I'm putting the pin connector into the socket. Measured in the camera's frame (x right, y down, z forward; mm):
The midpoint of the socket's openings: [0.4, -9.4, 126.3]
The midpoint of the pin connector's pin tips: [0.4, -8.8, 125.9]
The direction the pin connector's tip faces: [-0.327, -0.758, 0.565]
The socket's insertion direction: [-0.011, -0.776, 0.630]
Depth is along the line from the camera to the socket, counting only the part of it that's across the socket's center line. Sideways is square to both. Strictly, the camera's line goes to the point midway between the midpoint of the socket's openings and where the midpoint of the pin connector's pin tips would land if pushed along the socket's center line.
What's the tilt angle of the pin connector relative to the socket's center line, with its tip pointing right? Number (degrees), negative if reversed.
-18.4
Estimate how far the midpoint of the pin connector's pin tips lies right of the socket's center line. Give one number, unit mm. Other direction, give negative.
0.1
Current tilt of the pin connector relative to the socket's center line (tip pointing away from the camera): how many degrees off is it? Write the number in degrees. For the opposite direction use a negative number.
-2.7
